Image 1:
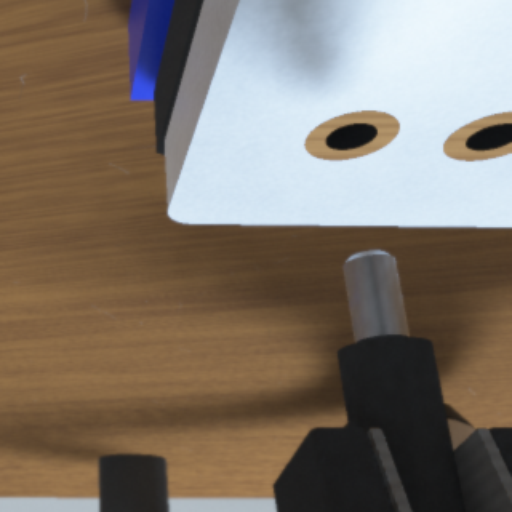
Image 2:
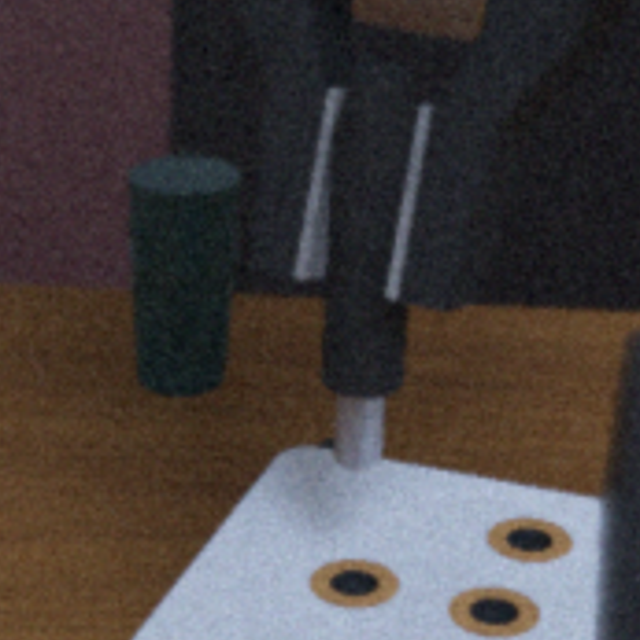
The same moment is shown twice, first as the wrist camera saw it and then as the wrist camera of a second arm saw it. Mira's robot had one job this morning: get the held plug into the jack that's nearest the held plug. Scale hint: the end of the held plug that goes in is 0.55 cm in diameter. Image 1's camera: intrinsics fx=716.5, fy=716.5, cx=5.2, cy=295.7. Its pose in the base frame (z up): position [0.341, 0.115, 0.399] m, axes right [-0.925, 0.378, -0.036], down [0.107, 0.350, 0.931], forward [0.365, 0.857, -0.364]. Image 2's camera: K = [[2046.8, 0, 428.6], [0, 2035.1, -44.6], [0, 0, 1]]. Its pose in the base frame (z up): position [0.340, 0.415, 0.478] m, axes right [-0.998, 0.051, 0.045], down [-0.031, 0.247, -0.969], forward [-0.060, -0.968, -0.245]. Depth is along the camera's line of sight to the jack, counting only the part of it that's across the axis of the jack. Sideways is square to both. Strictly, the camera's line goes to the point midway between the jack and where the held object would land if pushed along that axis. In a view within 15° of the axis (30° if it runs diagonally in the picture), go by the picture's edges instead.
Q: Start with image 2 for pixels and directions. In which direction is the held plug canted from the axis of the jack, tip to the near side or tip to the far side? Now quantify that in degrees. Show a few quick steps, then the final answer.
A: Tip at [357, 462]
30 mm back along its center line: [371, 226]
If it were straight, that would be at [366, 220]
The difference has a component of 5.7 px to the near side
At about 3.33 px/mm, that's 5.7 / 3.33 = 1.7 mm
Its back end leans asin(1.7 / 30) = 3° that way, so its tip points to the far side
Answer: Far side, 3 degrees
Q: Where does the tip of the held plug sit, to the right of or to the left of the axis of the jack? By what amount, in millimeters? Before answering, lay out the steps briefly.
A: Tip at [357, 462], jack at [354, 583]
Gap along the axis ≈ 16.0 mm
Pushed straight in, it lands at [352, 586]
Its miss has a component of 2.1 px left
Scale that way ≈ 8.52 px/mm
Offset = 2.1 / 8.52 = 0.2 mm
Answer: Left, 0.2 mm
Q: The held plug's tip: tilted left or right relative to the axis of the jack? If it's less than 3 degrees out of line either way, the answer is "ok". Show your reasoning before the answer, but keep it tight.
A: Tip at [357, 462]
30 mm back along its center line: [371, 226]
If it were straight, that would be at [366, 220]
The difference has a component of 4.8 px right
At about 8.99 px/mm, that's 4.8 / 8.99 = 0.5 mm
Its back end leans asin(0.5 / 30) = 1° that way, so its tip points left
Answer: ok
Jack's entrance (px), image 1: [351, 136]
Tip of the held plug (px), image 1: [367, 256]
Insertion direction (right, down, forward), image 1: [0.04, -0.93, 0.36]
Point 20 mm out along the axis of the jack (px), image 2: [360, 429]
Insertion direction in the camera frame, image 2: [-0.05, 0.97, 0.24]
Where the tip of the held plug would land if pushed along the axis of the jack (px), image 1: [348, 139]
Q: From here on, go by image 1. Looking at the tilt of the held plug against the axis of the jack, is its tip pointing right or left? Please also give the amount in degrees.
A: Left, 1 degree
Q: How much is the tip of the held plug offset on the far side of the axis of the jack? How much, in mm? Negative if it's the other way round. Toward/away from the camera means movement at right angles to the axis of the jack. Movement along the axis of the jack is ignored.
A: +0.6
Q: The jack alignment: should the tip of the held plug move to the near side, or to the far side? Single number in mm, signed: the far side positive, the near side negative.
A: -0.6
